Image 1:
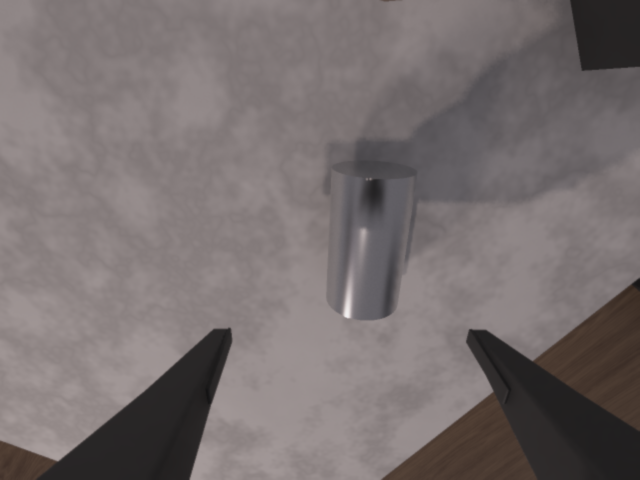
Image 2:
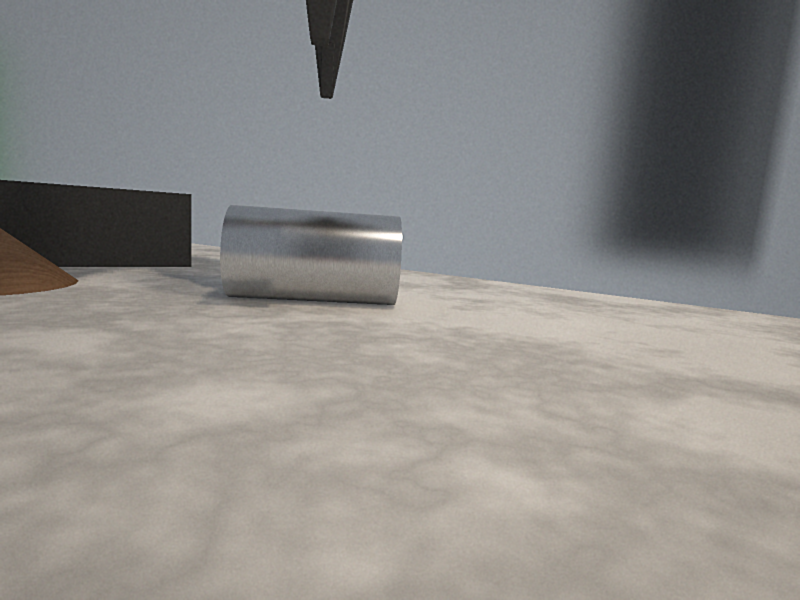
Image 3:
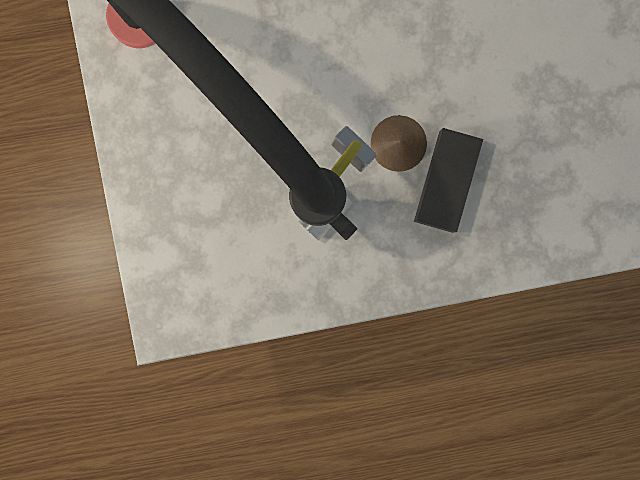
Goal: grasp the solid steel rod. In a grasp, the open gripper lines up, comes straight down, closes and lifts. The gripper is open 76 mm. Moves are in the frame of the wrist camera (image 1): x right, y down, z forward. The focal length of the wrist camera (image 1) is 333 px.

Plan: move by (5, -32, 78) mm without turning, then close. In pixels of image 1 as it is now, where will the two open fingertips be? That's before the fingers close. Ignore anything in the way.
(278, 236) and (414, 237)

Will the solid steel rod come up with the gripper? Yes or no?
Yes
